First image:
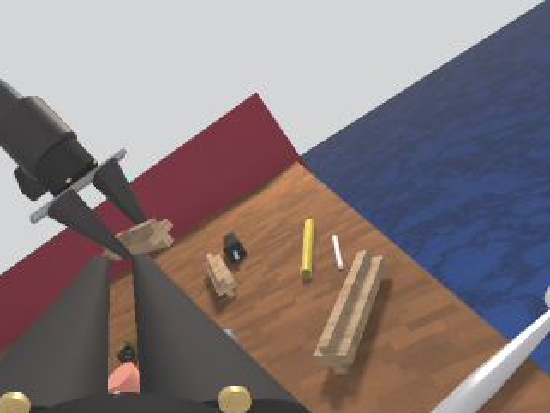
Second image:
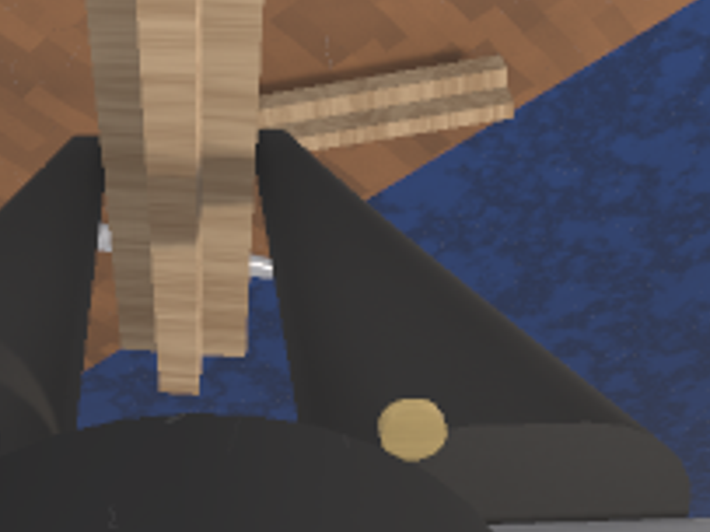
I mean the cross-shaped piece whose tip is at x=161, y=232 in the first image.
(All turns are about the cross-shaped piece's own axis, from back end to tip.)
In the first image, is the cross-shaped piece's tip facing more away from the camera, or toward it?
toward
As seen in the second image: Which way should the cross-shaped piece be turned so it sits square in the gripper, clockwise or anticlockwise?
anticlockwise
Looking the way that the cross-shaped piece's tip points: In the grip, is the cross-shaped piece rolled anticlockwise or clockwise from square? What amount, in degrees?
6° clockwise
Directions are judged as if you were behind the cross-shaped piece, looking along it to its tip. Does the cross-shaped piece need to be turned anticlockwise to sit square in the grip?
yes
